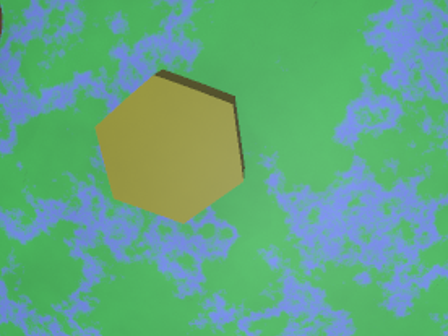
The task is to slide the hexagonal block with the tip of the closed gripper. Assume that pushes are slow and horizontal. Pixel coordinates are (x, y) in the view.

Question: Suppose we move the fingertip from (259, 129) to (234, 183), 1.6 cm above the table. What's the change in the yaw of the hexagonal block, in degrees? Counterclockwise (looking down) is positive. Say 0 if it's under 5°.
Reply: -17
